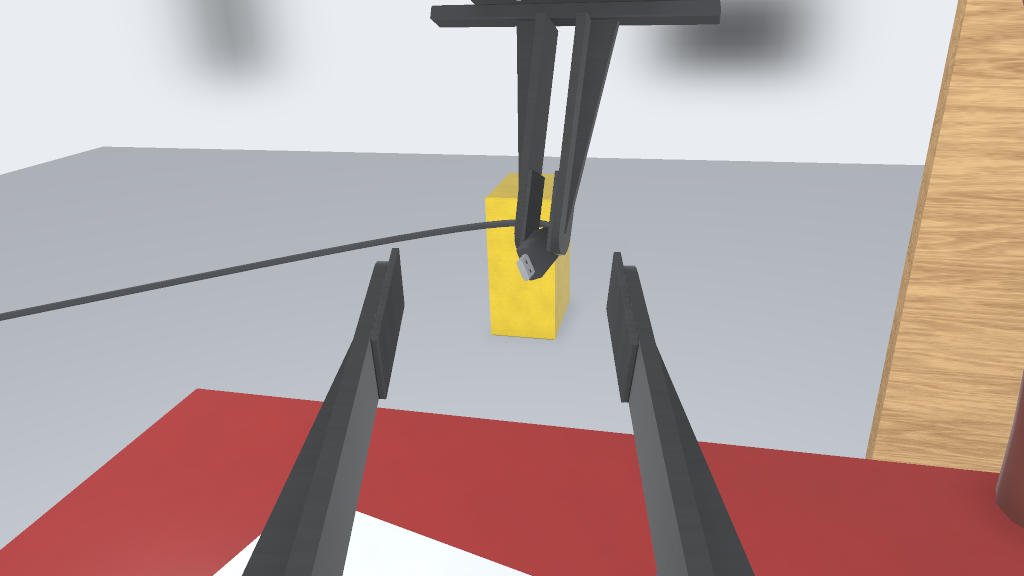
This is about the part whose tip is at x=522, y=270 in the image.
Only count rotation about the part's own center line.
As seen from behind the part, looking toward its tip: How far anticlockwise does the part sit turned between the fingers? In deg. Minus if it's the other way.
-23
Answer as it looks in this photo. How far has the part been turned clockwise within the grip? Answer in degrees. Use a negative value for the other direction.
-23
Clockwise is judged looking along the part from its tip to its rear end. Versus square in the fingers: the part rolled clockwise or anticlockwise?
Anticlockwise
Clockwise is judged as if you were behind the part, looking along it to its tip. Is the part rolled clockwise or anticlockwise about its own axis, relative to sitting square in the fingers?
Clockwise
